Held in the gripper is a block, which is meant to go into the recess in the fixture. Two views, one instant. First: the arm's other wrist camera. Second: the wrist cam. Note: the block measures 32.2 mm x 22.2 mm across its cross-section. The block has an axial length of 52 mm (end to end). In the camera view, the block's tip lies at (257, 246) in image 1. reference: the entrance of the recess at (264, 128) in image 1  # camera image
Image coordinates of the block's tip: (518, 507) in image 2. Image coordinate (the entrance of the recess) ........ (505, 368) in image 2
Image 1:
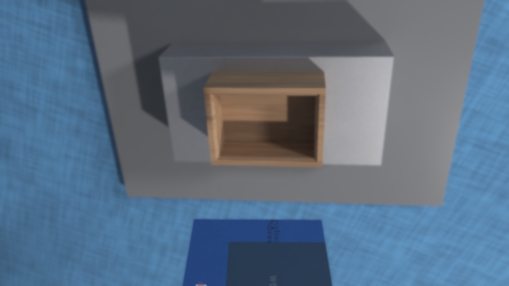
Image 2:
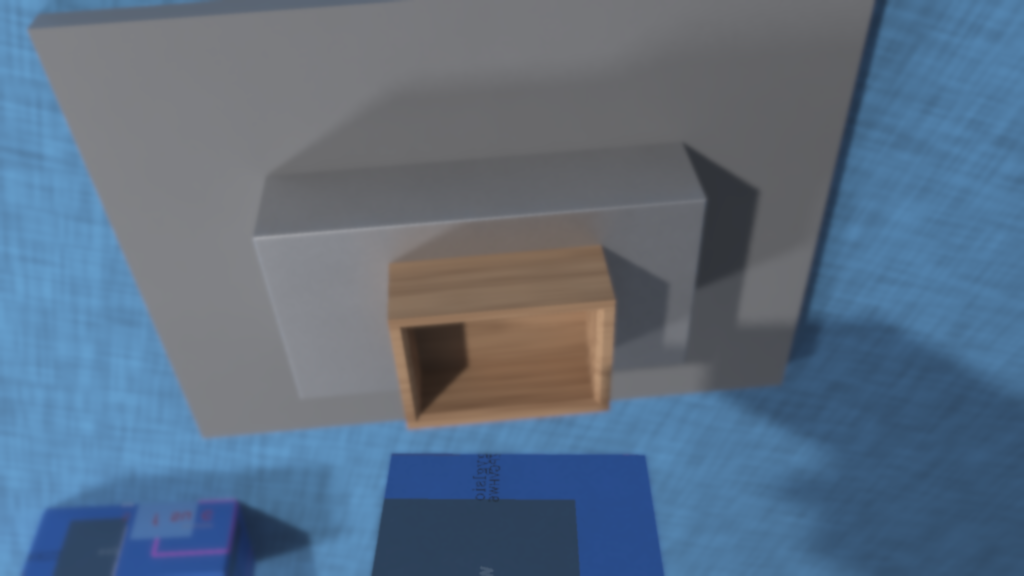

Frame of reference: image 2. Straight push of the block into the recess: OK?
No. Tilt the block's tail end 5.0° right and 6.7° to the far side, pivoting on its leading end. Roll it 2.5° counterclockwise, as seen from its tail end. Move the block 15 mm to the far side. Then push it straight in.
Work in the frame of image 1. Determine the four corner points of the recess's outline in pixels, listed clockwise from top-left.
(213, 96), (316, 96), (314, 159), (218, 157)
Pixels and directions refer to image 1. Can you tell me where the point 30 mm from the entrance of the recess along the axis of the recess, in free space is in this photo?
(255, 178)
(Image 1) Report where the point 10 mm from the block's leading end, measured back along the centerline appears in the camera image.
(257, 277)
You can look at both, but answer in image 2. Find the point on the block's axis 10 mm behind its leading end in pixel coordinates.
(517, 569)
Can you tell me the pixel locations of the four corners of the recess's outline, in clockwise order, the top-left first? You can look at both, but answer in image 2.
(406, 330), (598, 313), (595, 402), (421, 418)
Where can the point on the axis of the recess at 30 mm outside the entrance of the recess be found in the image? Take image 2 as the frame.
(521, 508)
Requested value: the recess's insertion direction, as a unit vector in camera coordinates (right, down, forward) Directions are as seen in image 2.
[-0.09, -0.66, 0.74]
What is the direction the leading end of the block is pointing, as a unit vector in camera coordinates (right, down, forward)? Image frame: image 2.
[0.01, -0.58, 0.82]
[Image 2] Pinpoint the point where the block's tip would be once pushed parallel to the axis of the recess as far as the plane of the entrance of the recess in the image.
(496, 306)
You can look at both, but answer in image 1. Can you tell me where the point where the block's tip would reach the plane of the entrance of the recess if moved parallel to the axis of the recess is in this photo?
(268, 168)
